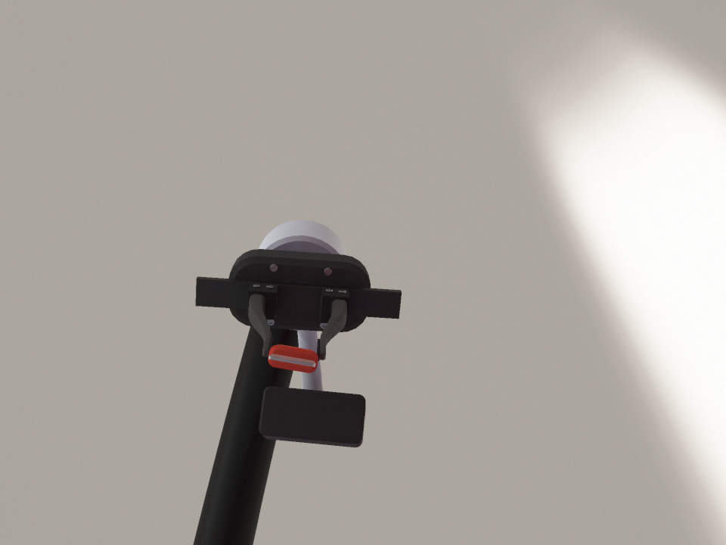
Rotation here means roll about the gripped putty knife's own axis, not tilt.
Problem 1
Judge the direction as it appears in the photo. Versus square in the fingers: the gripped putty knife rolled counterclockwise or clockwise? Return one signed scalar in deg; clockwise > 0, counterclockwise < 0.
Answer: 6
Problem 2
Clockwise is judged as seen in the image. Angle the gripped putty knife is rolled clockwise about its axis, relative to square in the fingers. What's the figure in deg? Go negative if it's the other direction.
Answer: 6
